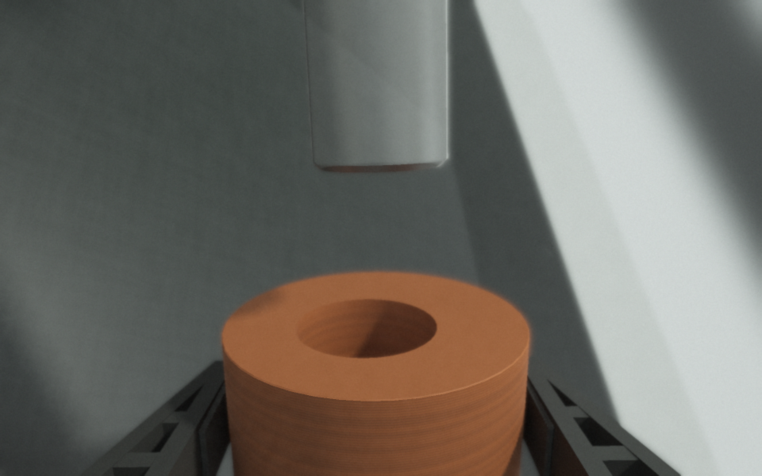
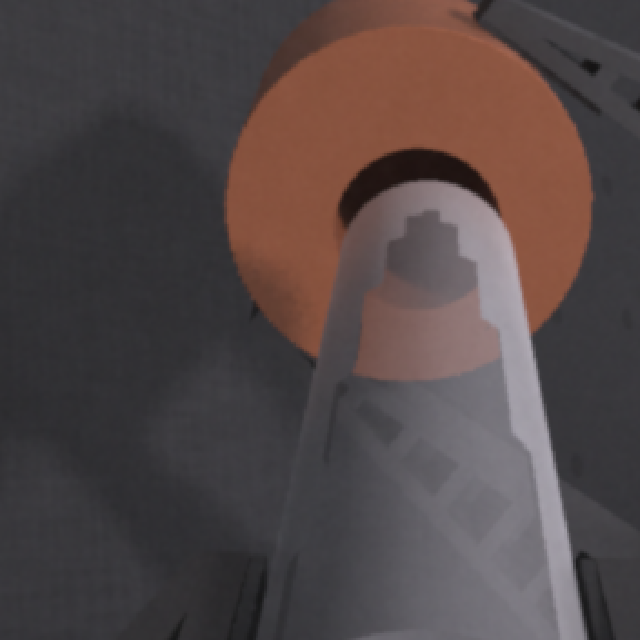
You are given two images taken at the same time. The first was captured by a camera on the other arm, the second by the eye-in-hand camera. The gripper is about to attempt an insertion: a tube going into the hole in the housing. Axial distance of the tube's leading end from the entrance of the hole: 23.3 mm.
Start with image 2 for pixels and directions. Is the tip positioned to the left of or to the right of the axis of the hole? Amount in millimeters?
Right, 0.5 mm
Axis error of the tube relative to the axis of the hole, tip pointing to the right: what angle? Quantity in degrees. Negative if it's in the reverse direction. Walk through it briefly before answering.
Tip at (427,263)
50 mm back along its center line: (424,450)
If it were straight, that would be at (454,452)
The difference has a component of 29.6 px to the left
At about 13.08 px/mm, that's 29.6 / 13.08 = 2.3 mm
Its rear end leans asin(2.3 / 50) = 3° that way, so its tip points to the right
So: 3
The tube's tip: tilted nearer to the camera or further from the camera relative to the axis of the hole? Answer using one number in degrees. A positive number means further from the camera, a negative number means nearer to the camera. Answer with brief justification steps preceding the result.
Tip at (427,263)
50 mm back along its center line: (424,450)
If it were straight, that would be at (454,452)
The difference has a component of 5.4 px nearer to the camera
At about 12.05 px/mm, that's 5.4 / 12.05 = 0.4 mm
Its rear end leans asin(0.4 / 50) = 0° that way
So: 0
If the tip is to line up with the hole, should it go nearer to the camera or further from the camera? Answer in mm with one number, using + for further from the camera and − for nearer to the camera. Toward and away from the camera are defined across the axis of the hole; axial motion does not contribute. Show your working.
Image 2: tip at (427,263), hole at (418,230)
Image 1: tip at (380,167), hole at (366,324)
Let g be the gap along the axis, d the offset away from image 2's camera, and s the offset to the right in image 2
s ≈ 0.5 mm
In image 2 it looks 3.7 mm out along the axis: 0.27 g + 0.96 d = 3.7
In image 1 it looks 21.9 mm out along the axis: 0.91 g - 0.28 d - 0.29 s = 21.9
Solving: g = 23.4 mm, d = -2.7 mm
So: 2.7
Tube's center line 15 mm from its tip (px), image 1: (376,54)
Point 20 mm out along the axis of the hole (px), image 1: (364,192)
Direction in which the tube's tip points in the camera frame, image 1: [0.03, 0.98, 0.22]
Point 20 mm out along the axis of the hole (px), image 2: (424,278)
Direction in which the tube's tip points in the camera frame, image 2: [0.00, -0.27, 0.96]
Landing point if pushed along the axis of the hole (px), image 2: (419,209)
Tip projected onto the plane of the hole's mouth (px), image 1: (381,320)
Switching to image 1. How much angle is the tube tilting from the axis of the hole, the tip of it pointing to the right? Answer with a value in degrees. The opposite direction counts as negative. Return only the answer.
1
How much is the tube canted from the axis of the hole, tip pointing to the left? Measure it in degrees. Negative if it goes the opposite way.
-1
